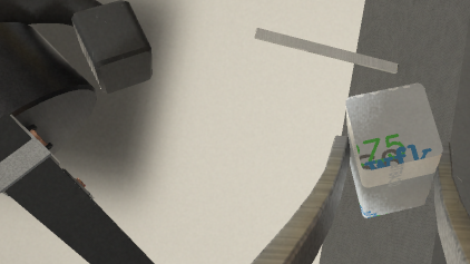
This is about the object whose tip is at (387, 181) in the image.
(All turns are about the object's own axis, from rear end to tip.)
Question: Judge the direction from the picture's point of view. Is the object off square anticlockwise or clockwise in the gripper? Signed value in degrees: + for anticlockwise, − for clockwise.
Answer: 18
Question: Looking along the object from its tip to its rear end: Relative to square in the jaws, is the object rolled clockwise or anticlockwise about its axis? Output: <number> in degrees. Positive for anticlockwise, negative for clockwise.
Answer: -18
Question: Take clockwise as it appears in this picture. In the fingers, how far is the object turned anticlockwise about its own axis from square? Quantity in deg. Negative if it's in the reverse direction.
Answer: 18
